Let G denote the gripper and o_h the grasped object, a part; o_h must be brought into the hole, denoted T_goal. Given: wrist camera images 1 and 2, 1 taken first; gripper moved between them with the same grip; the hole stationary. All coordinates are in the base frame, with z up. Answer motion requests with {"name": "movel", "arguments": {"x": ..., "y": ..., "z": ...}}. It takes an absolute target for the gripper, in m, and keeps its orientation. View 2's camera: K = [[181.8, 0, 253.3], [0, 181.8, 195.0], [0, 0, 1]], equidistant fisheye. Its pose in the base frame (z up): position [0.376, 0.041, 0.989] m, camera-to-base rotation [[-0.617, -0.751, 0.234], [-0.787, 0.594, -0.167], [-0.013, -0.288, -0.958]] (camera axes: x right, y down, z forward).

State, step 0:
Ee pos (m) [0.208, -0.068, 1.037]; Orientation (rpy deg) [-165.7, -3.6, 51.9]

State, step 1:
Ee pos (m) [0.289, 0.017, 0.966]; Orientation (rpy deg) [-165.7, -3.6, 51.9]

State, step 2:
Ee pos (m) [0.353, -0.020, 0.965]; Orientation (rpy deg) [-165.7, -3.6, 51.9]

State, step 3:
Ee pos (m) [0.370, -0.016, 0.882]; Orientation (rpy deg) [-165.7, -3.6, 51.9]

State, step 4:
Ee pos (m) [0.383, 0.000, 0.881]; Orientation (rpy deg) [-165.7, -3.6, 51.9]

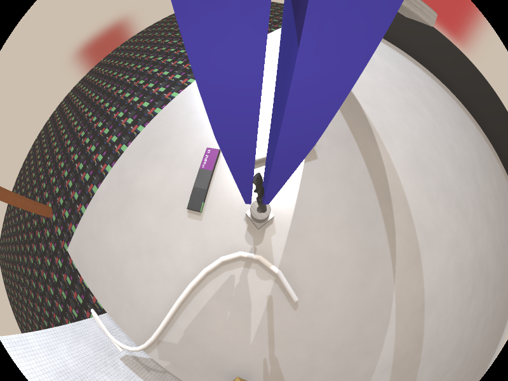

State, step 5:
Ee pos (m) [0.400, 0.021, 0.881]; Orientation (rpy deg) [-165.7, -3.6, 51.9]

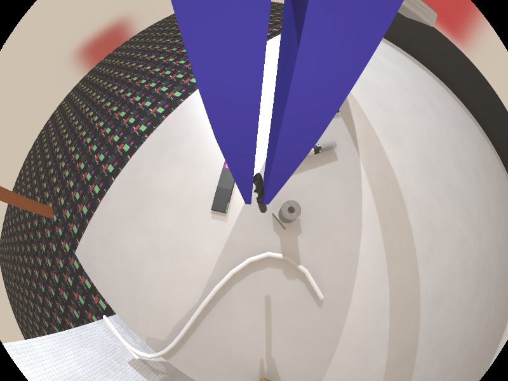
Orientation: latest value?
[-165.7, -3.6, 51.9]

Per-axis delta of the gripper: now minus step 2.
[0.047, 0.041, -0.084]

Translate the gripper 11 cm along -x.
{"name": "movel", "arguments": {"x": 0.290, "y": 0.021, "z": 0.881}}
